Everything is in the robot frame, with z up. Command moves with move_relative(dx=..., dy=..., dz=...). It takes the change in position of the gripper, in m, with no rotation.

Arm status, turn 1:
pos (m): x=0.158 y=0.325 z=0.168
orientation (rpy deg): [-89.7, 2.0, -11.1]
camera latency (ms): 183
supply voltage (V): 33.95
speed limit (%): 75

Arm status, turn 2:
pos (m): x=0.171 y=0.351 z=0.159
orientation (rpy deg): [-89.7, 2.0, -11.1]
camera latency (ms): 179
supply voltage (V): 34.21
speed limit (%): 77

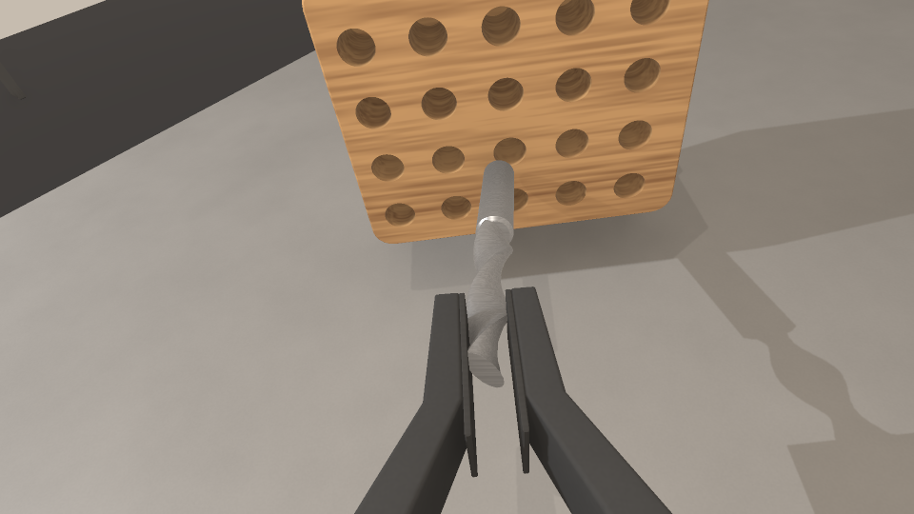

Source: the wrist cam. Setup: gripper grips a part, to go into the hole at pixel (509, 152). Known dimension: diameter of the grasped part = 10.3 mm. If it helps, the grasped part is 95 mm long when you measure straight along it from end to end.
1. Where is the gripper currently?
x=0.171 y=0.351 z=0.159

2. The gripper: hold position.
move_relative(dx=0.000, dy=0.000, dz=0.000)
